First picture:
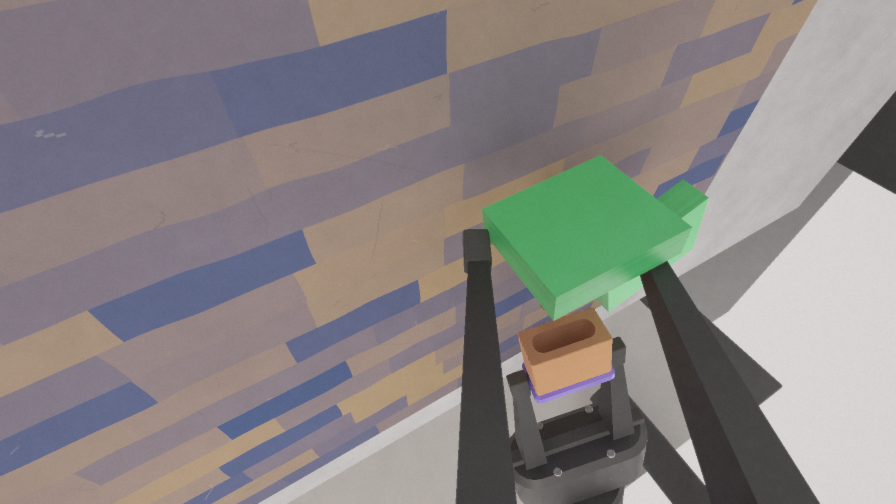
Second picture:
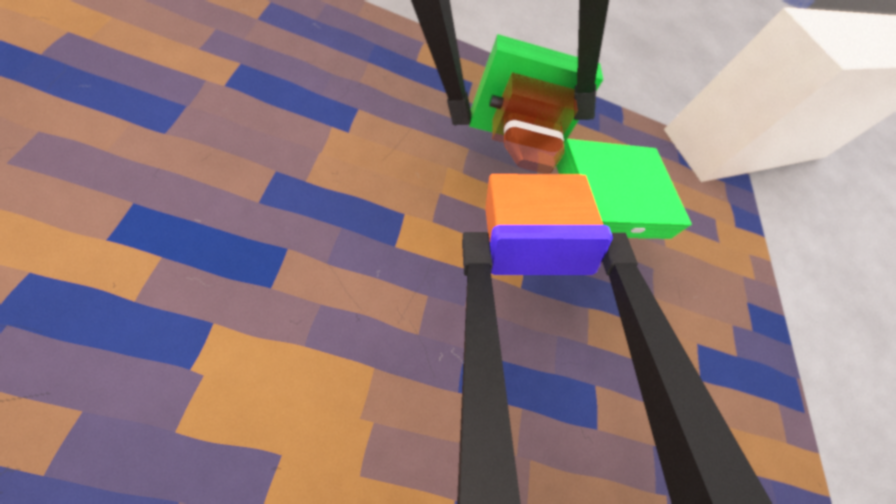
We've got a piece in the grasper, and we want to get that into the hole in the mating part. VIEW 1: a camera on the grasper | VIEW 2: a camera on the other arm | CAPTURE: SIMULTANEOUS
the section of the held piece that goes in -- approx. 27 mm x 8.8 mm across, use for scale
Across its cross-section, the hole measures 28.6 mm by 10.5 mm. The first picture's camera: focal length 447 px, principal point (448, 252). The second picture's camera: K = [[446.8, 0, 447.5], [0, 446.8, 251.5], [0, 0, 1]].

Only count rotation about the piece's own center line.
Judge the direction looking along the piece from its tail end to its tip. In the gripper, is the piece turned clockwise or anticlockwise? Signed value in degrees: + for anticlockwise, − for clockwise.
+25.8
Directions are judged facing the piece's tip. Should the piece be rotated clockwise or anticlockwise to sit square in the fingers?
Anticlockwise
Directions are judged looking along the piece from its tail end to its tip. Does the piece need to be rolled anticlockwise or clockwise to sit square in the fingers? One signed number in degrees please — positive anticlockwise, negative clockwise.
-25.8
